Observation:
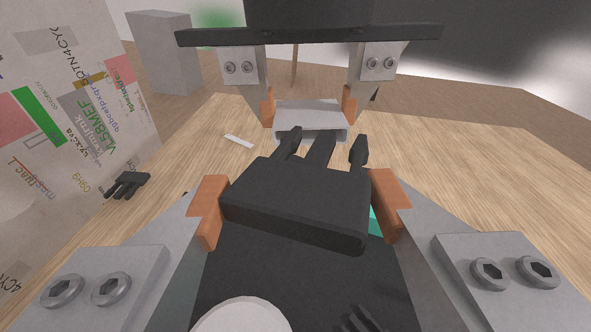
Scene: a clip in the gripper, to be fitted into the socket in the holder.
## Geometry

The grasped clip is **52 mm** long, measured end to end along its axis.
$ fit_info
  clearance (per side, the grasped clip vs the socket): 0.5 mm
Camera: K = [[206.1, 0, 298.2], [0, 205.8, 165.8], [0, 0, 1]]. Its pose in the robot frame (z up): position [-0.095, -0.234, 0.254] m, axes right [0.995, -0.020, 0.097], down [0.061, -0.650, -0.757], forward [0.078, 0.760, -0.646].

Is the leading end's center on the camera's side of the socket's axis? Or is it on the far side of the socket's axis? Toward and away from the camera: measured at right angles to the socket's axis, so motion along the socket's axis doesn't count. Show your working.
Leading end at (328, 136), socket at (310, 136)
Gap along the axis ≈ 11.5 mm
Pushed straight in, it lands at (325, 125)
Its miss has a component of 7.7 px towards the camera
Scale that way ≈ 1.78 px/mm
Offset = 7.7 / 1.78 = 4.3 mm
So: camera's side

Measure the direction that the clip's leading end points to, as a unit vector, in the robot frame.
[0.35, 0.94, -0.04]

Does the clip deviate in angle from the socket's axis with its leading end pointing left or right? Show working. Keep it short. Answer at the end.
Leading end at (328, 136)
50 mm back along its center line: (287, 221)
If it were straight, that would be at (356, 232)
The difference has a component of 65.4 px left
At about 3.88 px/mm, that's 65.4 / 3.88 = 16.9 mm
Its tail end leans asin(16.9 / 50) = 20° that way, so its leading end points right
So: right

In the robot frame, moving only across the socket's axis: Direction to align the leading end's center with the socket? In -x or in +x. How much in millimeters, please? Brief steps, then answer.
Move right ≈ -8.2 mm, along [0.94, 0.02, 0.34]
Move away from the camera ≈ 4.3 mm, along [0.34, -0.06, -0.94]
x: -8.2 × 0.94 + 4.3 × 0.34 = -6.2 mm
So: -x, 6.2 mm

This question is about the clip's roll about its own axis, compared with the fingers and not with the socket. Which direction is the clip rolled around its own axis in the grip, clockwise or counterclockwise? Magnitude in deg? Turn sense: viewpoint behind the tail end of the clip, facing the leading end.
0 degrees

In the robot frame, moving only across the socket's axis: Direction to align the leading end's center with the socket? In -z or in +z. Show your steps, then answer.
Move right ≈ -8.2 mm, along [0.94, 0.02, 0.34]
Move away from the camera ≈ 4.3 mm, along [0.34, -0.06, -0.94]
z: -8.2 × 0.34 + 4.3 × -0.94 = -6.8 mm
So: -z

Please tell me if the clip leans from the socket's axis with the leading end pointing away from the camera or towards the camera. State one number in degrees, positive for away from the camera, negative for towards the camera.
6

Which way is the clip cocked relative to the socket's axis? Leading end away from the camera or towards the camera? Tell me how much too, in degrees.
away, 6 degrees

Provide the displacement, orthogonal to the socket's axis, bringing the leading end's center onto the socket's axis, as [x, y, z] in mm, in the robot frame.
[-6.3, -0.4, -6.8]

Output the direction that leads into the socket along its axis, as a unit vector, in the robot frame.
[0.00, 1.00, -0.06]
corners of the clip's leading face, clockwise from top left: (294, 125), (367, 134), (364, 148), (295, 138)
